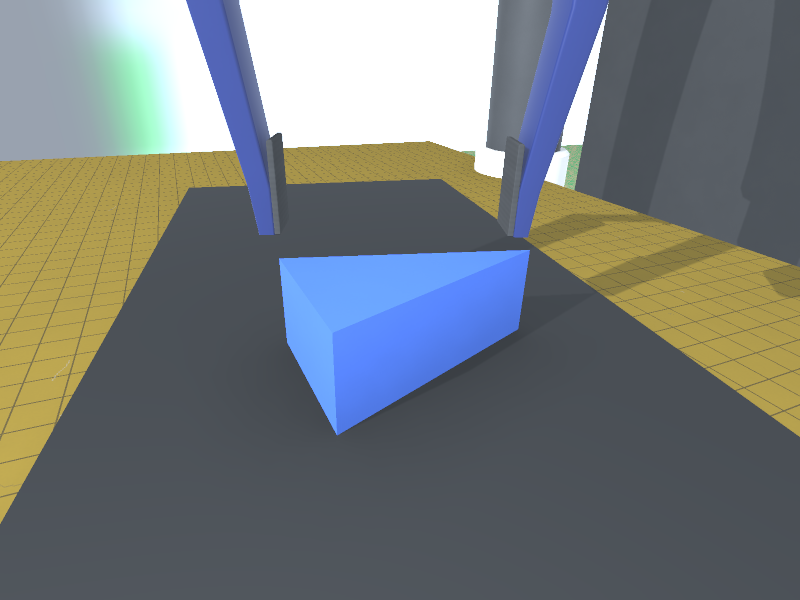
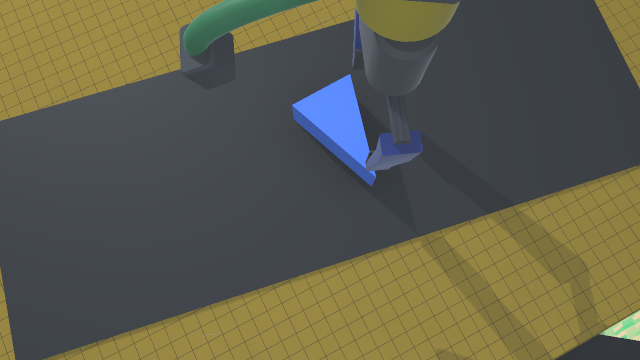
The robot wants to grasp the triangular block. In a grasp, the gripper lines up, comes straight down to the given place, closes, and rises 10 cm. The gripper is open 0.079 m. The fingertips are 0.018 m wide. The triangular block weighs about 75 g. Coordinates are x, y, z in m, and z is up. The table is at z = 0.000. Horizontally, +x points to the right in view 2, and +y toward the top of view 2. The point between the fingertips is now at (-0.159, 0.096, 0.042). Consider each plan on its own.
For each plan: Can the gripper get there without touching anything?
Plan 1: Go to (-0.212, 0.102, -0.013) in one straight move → No
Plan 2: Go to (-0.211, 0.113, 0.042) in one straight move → Yes
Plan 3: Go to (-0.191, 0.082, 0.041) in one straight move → Yes
